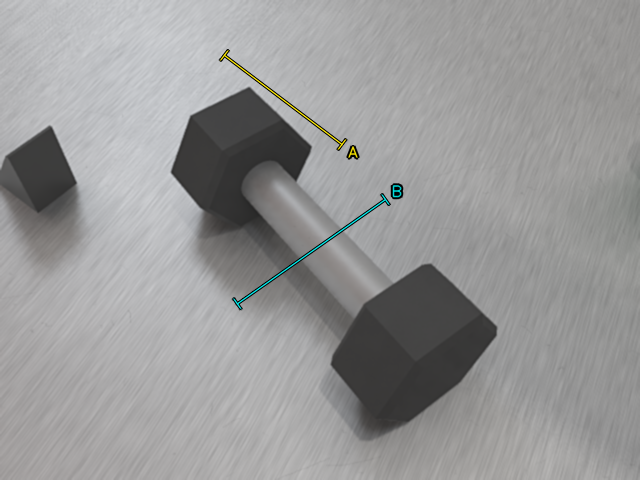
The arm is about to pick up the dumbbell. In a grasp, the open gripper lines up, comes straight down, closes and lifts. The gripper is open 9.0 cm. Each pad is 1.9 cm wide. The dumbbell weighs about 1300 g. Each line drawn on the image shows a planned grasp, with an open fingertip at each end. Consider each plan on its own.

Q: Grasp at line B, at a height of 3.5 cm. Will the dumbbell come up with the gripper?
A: No.

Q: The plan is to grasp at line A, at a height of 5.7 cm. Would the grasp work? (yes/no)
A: no

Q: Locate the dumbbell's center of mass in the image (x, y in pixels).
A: (320, 243)
